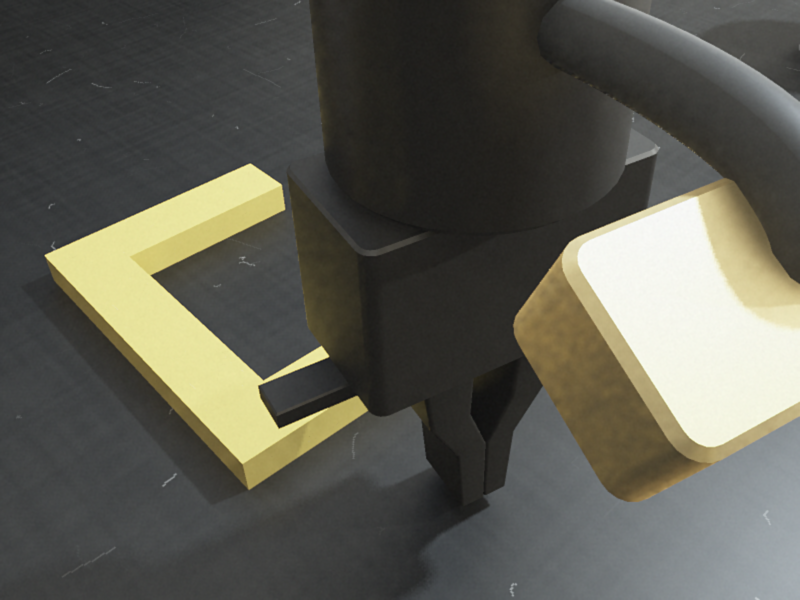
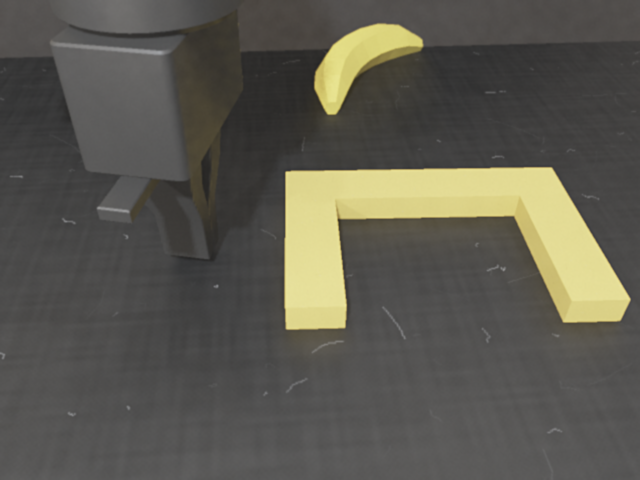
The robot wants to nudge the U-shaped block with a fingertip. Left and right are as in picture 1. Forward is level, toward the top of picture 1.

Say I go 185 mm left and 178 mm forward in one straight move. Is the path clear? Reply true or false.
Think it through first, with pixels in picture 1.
Path of the gripper's tip: [464, 471] to [70, 190]
Height above the table: 7 mm to 7 mm
After 36 mm, a finger hits the U-shaped block at [352, 391].
Answer: false
